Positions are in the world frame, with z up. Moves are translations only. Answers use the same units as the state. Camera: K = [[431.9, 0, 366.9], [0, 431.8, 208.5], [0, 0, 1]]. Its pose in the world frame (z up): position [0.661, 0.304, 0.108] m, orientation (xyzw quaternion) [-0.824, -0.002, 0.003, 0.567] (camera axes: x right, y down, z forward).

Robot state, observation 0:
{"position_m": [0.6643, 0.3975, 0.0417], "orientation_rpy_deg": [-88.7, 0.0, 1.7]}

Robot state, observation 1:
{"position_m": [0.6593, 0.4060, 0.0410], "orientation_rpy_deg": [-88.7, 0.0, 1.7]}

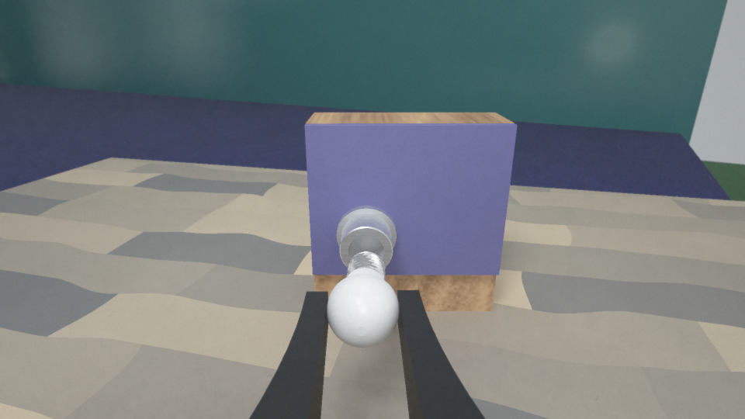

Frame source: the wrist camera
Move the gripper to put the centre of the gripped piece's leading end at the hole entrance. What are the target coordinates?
[0.6589, 0.4219, 0.0386]
